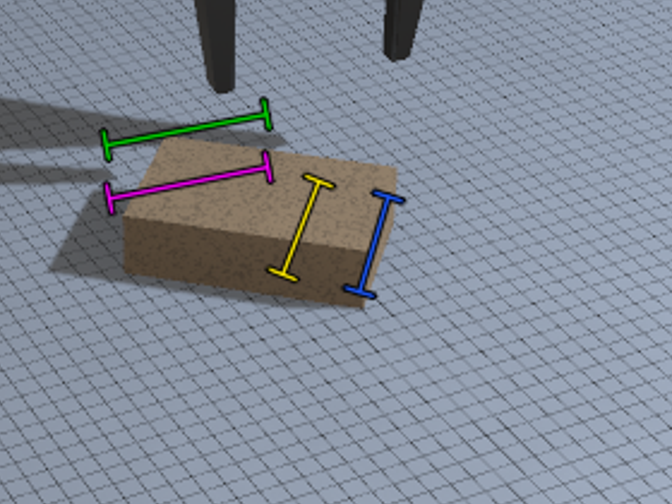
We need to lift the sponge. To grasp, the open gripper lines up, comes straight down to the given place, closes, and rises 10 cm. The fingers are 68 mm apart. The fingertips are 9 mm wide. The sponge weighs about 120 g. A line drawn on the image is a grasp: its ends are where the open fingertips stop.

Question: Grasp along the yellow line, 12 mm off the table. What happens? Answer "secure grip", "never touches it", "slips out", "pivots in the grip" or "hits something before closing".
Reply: secure grip
